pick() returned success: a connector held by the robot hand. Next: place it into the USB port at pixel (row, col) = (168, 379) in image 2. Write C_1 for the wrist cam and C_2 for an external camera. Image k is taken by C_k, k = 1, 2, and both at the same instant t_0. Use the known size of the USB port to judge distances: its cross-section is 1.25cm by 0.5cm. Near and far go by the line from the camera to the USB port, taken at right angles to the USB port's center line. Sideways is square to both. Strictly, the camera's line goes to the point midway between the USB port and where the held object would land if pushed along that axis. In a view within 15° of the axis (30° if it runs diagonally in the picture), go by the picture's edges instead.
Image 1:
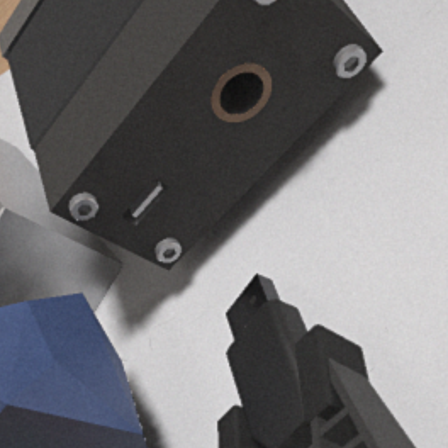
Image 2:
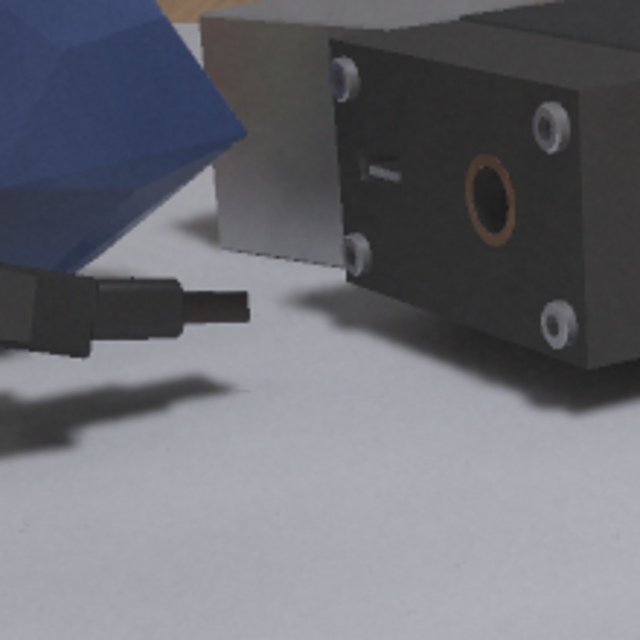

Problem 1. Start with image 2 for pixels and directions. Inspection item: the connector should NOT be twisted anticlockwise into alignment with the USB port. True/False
True
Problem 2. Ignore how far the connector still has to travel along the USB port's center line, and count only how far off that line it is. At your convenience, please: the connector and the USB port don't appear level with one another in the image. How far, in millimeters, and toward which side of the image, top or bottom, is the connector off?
Toward the bottom, 15.9 mm
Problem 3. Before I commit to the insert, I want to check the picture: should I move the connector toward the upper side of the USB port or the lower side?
Move it toward the upper side in the picture.
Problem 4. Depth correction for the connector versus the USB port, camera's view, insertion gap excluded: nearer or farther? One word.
farther
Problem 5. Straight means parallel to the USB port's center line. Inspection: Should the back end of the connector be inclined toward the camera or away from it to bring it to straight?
The back end should be inclined 5° away from the camera.
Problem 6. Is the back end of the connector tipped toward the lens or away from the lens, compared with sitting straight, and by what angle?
Toward the lens, 5°
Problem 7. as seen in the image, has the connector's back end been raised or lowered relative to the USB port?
it's been raised.
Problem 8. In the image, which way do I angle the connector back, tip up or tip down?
Tip up
